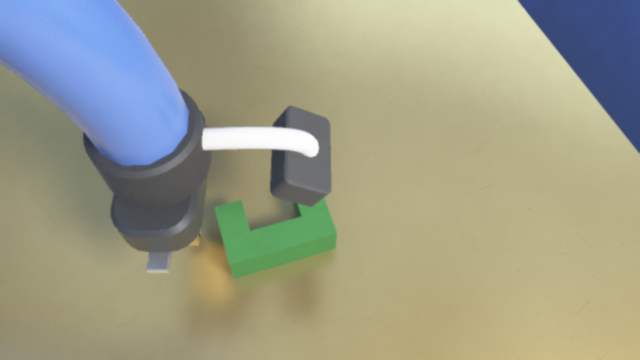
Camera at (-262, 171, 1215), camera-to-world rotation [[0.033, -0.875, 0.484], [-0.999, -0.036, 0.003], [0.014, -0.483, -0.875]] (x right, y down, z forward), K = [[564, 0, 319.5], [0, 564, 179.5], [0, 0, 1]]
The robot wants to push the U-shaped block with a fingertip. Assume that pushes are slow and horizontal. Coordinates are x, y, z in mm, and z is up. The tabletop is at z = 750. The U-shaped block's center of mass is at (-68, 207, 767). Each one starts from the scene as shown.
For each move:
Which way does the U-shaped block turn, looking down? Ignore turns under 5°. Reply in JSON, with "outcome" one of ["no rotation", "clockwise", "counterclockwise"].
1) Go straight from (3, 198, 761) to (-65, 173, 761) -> {"outcome": "clockwise"}
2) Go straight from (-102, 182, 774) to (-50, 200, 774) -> {"outcome": "counterclockwise"}
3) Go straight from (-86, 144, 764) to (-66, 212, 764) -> {"outcome": "counterclockwise"}
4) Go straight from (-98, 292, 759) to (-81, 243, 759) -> {"outcome": "no rotation"}
